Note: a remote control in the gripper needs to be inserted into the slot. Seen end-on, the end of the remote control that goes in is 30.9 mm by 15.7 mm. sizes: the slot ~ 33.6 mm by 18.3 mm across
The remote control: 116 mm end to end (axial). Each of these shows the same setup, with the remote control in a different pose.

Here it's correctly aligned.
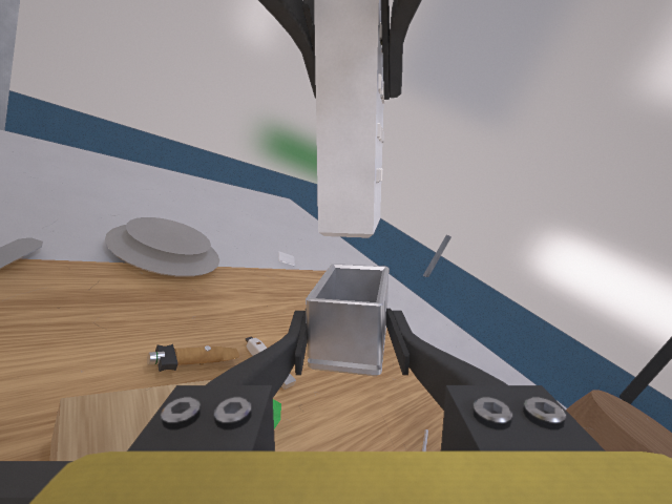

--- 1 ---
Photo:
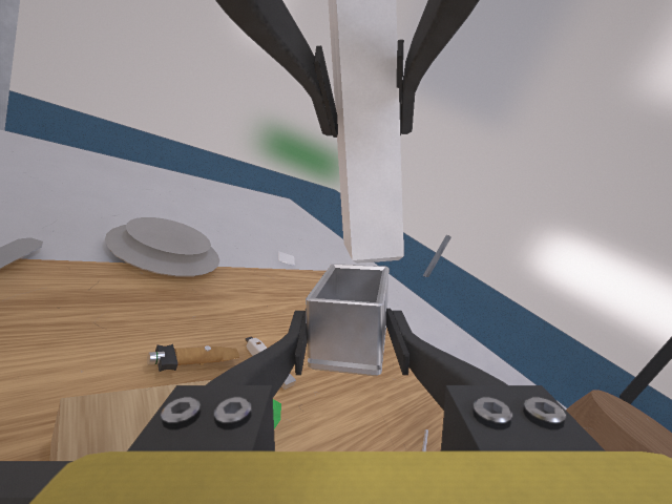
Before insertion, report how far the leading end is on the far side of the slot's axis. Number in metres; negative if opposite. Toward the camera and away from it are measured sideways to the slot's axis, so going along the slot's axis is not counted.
0.0052
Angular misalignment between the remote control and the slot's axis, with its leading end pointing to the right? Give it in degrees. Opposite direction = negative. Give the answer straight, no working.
4
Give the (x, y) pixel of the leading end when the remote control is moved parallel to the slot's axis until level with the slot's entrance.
(369, 276)
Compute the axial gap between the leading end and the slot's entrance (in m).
0.0084 m

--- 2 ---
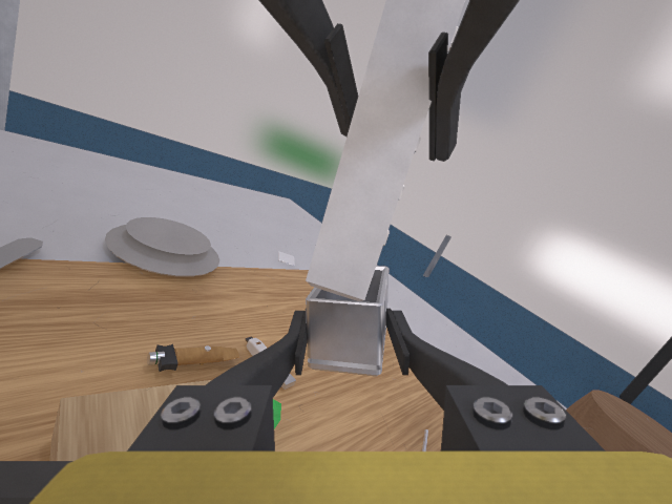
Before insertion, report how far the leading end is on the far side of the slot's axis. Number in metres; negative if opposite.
-0.0132
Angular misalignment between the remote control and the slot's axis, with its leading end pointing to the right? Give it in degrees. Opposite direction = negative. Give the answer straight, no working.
-17
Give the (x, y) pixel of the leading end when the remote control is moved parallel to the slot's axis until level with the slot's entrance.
(340, 294)
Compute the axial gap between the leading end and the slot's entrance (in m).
0.0051 m

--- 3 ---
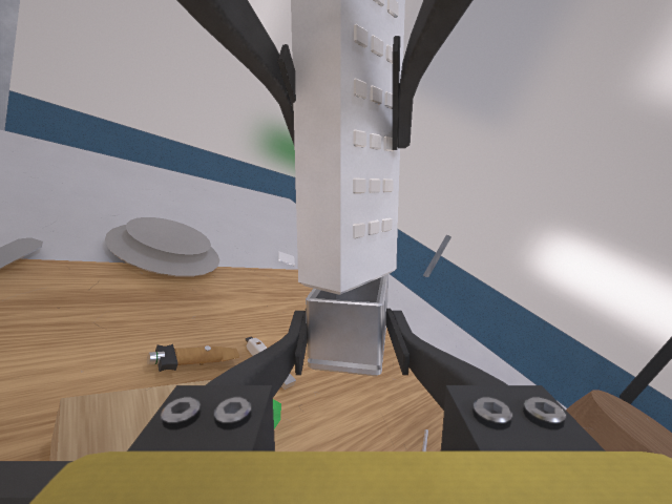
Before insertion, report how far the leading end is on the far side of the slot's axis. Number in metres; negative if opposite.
-0.0073
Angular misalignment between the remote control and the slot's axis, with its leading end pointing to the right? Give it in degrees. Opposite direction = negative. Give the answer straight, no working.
0
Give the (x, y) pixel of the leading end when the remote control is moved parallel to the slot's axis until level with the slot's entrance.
(350, 287)
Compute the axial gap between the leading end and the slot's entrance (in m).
0.0029 m

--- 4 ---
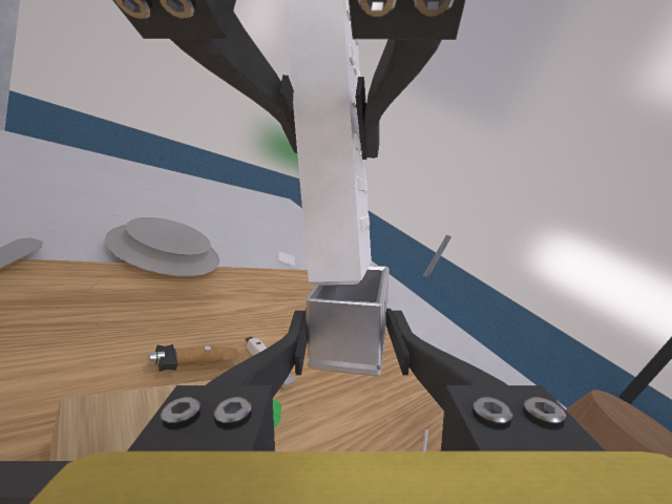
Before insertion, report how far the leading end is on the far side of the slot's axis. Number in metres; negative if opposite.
-0.0006
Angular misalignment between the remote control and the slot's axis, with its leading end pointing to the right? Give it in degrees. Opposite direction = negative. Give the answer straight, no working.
4
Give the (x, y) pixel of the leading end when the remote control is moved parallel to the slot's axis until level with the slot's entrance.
(344, 280)
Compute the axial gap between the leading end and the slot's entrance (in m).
0.0022 m

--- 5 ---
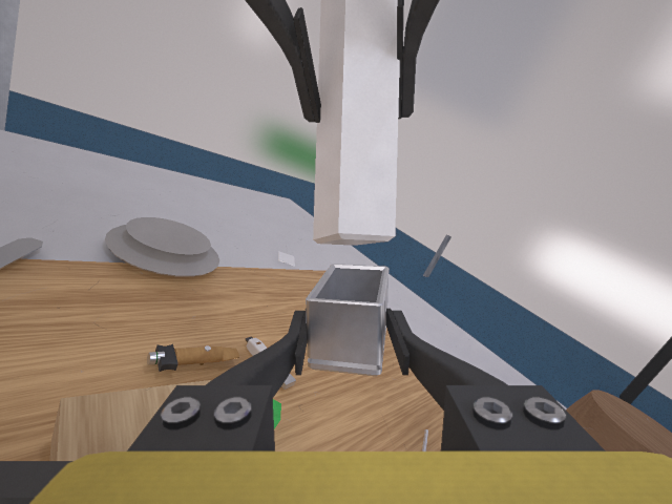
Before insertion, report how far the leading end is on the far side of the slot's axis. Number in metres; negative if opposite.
-0.0087
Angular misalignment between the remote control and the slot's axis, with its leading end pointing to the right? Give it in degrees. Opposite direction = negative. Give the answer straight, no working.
-1
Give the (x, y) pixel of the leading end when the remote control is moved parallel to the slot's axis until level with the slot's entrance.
(348, 289)
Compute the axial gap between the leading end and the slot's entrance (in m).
0.0151 m

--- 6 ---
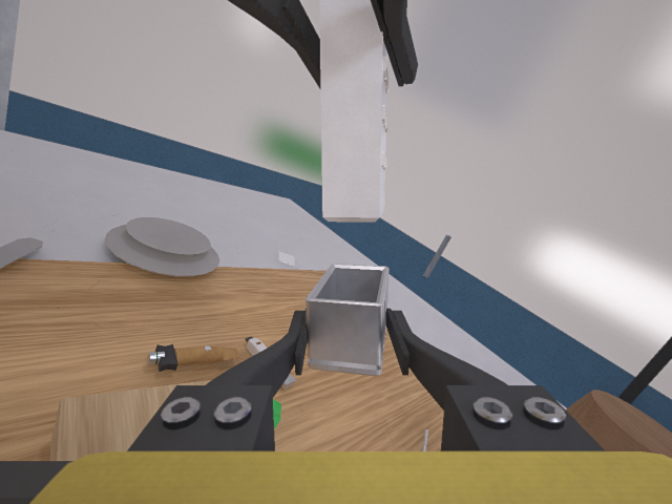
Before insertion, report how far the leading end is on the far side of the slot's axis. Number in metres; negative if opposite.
-0.0017
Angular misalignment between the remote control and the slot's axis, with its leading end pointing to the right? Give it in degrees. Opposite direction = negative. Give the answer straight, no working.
0
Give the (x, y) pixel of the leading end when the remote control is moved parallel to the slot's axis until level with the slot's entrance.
(356, 282)
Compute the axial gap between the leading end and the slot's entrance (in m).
0.0217 m

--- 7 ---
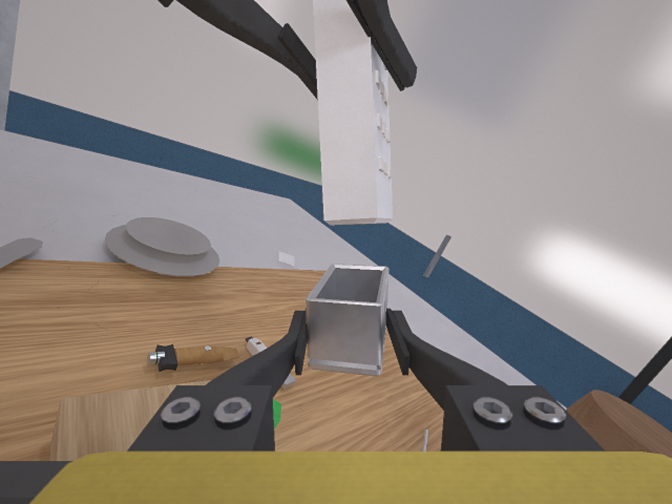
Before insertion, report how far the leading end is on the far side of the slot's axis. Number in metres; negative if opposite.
0.0008
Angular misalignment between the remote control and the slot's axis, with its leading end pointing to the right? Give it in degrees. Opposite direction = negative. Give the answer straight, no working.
3
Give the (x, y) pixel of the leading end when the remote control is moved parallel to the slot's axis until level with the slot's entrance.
(361, 279)
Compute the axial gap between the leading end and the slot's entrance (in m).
0.0193 m
